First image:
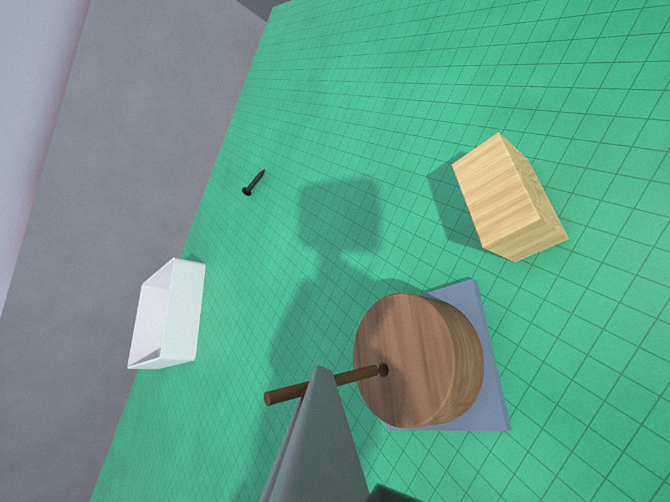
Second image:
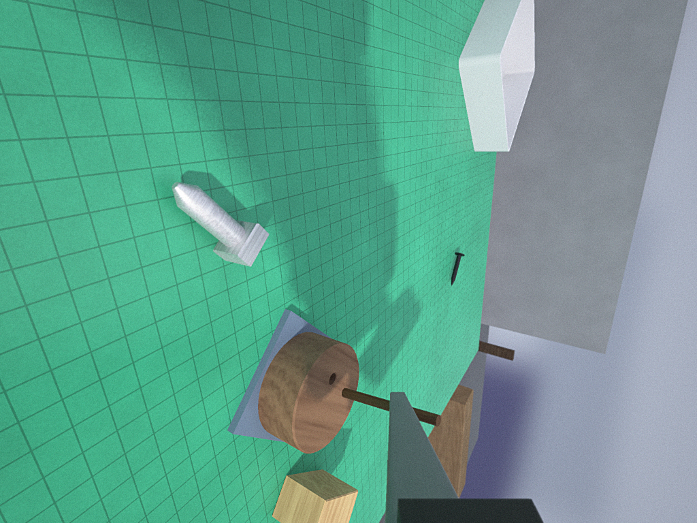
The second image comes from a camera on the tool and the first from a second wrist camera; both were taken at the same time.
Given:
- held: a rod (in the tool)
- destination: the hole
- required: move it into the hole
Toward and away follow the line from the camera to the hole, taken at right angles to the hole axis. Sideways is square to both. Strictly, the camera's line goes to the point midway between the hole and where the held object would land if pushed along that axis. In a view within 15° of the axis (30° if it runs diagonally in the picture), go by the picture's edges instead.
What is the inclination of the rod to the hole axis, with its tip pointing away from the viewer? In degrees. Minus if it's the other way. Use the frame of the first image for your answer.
-4

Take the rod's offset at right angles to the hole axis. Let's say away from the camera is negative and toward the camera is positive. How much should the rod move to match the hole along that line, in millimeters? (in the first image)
-4 mm

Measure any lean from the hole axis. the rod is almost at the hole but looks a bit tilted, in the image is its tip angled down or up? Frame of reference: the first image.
its tip is angled up.
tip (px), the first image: (374, 370)
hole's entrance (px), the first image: (382, 369)
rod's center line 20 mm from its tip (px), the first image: (336, 380)
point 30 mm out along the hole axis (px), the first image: (329, 369)
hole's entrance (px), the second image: (333, 379)
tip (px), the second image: (344, 392)
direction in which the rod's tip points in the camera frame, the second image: [-0.77, 0.00, 0.63]
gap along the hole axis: 9 mm
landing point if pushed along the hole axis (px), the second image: (329, 386)
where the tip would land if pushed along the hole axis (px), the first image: (389, 370)

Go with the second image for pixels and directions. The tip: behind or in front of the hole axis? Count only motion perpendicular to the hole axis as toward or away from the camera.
in front
